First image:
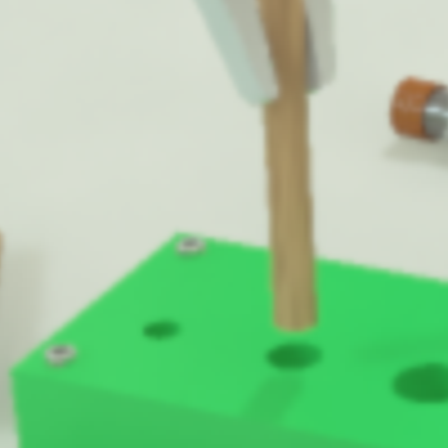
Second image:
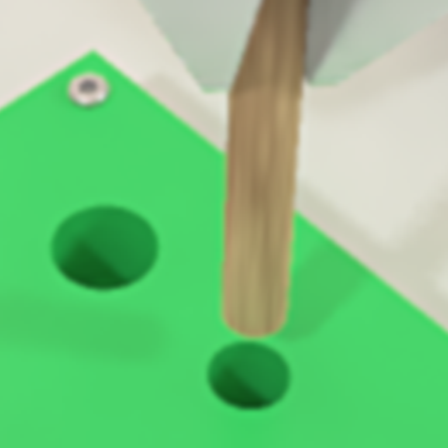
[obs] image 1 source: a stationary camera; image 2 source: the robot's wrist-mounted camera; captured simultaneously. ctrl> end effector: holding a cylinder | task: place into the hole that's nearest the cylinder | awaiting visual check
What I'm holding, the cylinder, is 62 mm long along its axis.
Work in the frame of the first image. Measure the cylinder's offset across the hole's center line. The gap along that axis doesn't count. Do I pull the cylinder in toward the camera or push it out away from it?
Push it out away from the camera, 3 mm.
